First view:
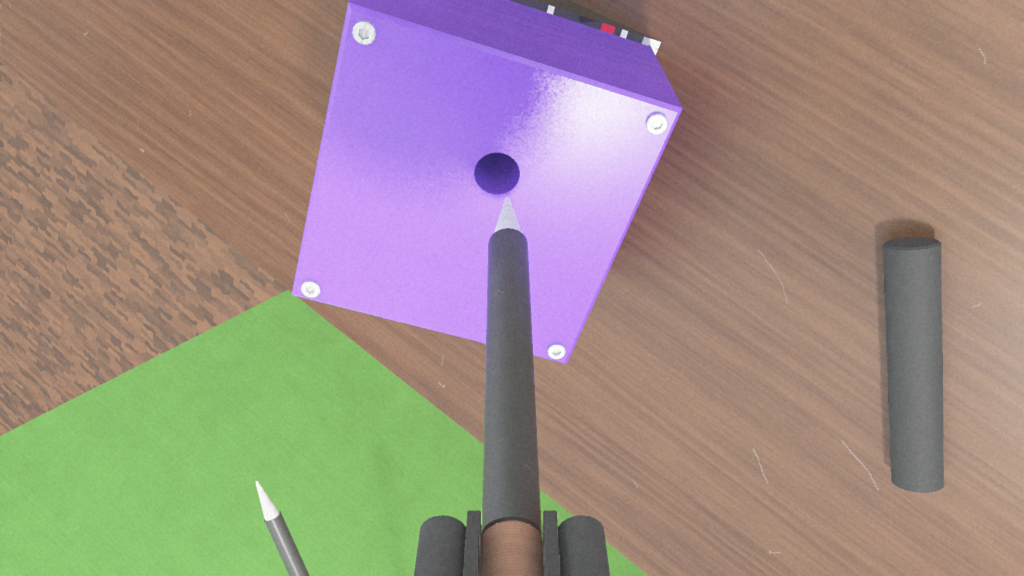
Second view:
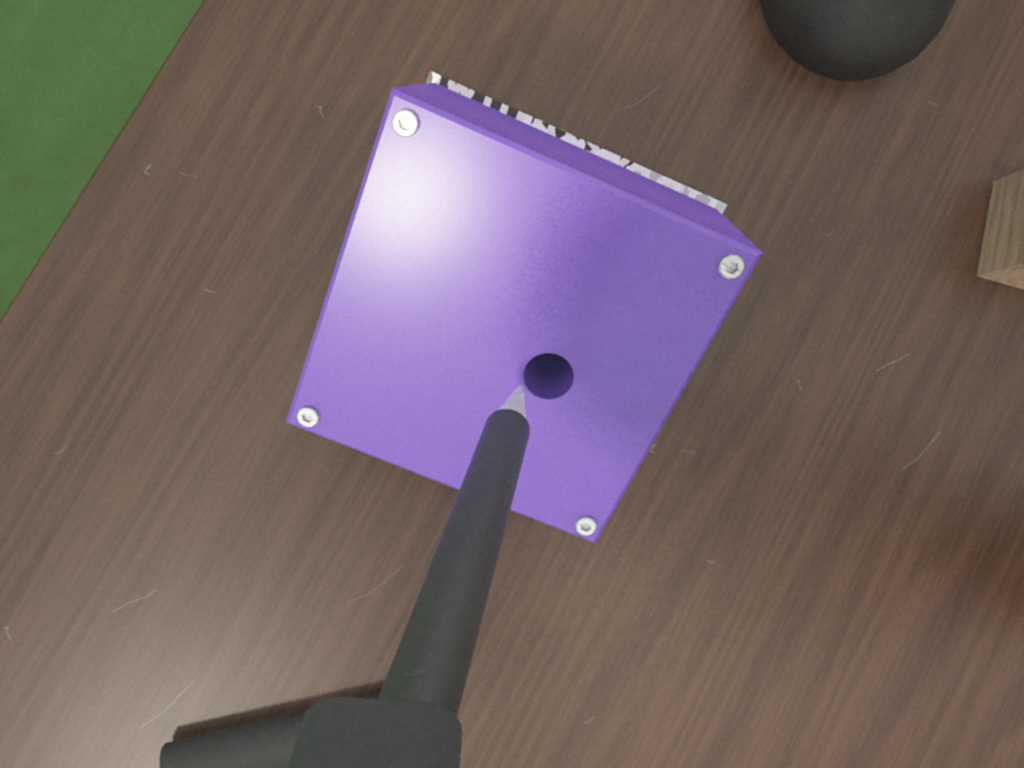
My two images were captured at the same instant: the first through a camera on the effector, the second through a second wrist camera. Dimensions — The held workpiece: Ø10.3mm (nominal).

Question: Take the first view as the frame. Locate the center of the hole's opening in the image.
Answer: (497, 173)

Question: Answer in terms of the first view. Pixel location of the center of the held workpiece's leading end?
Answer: (507, 198)

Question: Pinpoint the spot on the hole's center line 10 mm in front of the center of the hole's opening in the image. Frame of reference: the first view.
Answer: (496, 189)

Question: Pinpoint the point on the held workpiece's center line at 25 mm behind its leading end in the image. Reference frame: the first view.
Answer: (508, 248)

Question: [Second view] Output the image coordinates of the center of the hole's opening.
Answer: (548, 376)

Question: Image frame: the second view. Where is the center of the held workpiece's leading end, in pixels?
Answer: (521, 387)

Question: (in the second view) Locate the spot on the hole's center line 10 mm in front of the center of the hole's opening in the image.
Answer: (547, 392)

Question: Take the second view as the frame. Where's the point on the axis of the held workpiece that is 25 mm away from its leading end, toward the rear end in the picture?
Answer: (506, 433)

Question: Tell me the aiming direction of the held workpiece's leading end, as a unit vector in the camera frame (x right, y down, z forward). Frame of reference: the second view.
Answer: [0.14, -0.40, 0.90]

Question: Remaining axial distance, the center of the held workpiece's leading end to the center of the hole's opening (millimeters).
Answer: 2 mm

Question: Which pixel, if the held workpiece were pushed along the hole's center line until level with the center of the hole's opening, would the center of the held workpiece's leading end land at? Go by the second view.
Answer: (521, 384)

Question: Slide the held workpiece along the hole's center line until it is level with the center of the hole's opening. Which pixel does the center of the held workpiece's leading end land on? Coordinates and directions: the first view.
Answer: (507, 195)

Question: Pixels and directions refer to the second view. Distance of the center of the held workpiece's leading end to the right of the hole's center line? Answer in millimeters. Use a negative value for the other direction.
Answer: -7

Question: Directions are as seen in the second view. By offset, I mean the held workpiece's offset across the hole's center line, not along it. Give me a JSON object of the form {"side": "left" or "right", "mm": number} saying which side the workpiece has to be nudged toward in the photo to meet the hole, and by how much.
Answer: {"side": "right", "mm": 7}

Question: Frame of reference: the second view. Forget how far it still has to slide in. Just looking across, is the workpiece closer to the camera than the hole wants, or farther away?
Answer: farther away

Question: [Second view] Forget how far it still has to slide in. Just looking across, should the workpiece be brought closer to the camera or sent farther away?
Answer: closer

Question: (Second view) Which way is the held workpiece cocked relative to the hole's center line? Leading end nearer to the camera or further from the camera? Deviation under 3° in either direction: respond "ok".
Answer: ok

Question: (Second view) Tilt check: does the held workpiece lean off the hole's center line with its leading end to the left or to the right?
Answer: Right

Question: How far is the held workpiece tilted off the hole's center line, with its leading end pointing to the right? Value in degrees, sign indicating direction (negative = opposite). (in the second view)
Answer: 4
